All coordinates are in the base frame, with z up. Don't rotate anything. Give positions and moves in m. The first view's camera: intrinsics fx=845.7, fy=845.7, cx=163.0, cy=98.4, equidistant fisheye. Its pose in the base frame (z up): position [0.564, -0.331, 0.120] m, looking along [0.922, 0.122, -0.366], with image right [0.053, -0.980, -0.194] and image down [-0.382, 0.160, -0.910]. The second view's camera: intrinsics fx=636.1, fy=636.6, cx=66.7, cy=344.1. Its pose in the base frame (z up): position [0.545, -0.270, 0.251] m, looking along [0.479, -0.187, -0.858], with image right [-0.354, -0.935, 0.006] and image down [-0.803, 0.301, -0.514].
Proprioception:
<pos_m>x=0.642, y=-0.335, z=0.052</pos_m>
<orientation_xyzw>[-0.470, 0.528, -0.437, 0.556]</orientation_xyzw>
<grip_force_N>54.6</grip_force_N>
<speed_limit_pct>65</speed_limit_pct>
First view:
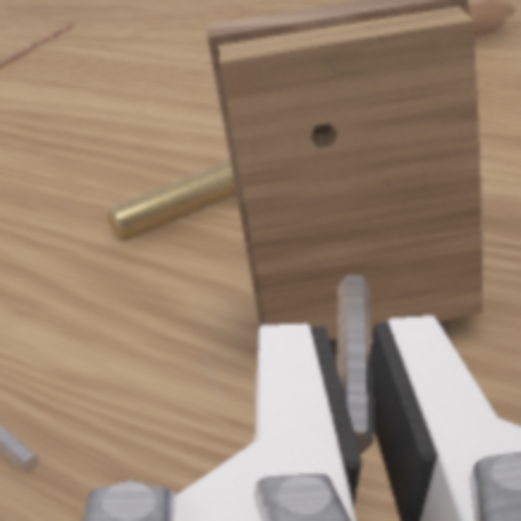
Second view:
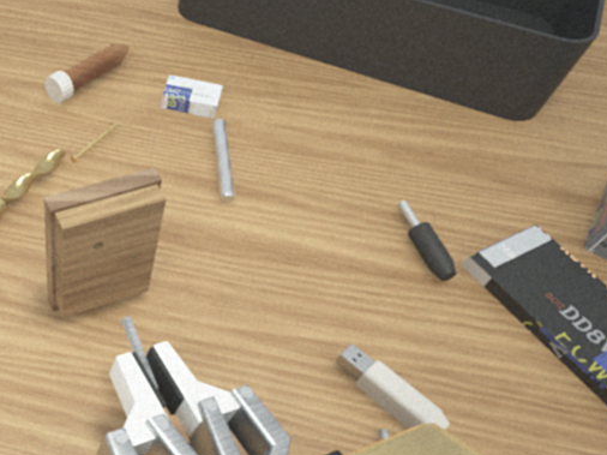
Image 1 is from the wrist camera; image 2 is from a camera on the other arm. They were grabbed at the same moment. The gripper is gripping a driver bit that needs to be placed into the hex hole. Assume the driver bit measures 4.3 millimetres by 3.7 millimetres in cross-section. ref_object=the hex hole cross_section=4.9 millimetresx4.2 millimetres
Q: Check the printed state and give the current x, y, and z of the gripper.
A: x=0.642, y=-0.335, z=0.052

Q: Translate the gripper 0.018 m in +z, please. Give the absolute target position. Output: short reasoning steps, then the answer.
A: Now at x=0.642, y=-0.335, z=0.052
Move by x=0.000, y=0.000, z=0.018
x: 0.642 + 0.000 = 0.642
y: -0.335 + 0.000 = -0.335
z: 0.052 + 0.018 = 0.070
=> x=0.642, y=-0.335, z=0.070

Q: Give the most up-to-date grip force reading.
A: 54.6 N
